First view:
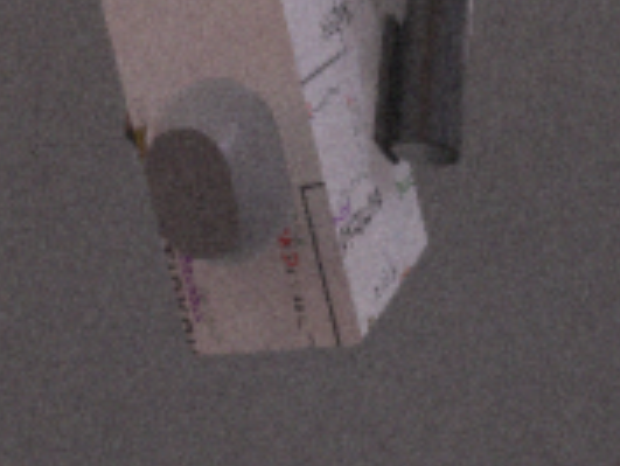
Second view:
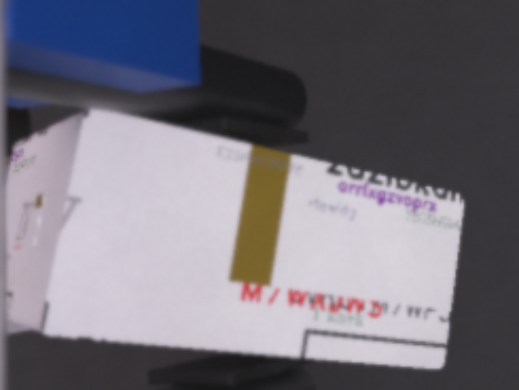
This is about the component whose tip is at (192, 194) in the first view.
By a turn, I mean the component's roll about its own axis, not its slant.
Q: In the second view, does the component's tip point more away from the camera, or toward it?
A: Away

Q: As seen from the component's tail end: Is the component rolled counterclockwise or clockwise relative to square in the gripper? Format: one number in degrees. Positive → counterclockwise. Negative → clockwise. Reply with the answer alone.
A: -11.1

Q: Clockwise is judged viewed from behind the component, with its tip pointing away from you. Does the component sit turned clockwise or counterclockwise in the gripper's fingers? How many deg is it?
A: 11.1° clockwise
